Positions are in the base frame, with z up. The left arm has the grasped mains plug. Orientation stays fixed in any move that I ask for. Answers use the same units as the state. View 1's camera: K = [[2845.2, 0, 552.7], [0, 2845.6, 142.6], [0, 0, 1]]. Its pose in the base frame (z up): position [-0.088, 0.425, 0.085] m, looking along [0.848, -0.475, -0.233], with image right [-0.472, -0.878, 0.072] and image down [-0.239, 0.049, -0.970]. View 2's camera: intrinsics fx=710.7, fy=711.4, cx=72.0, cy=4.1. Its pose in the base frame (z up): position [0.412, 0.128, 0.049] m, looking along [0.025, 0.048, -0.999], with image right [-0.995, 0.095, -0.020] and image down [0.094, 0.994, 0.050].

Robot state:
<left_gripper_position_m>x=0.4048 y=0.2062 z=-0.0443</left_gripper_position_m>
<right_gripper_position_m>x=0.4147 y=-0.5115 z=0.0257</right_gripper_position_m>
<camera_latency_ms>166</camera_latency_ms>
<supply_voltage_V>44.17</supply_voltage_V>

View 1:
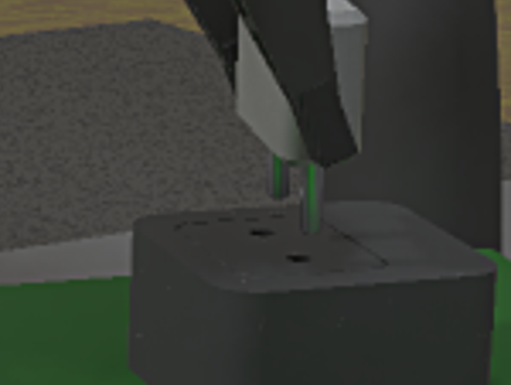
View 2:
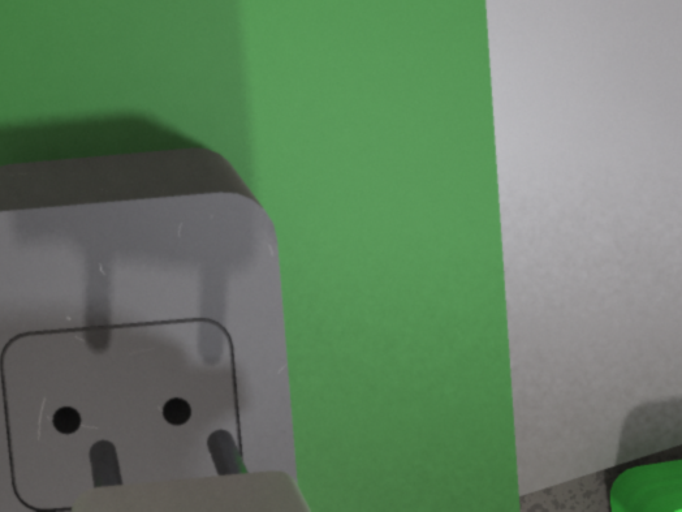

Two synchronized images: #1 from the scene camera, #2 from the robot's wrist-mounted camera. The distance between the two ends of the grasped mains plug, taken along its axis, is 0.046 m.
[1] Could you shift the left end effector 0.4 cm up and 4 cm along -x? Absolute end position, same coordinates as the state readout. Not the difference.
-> x=0.3648 y=0.2062 z=-0.0403
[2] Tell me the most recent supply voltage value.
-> 44.17 V
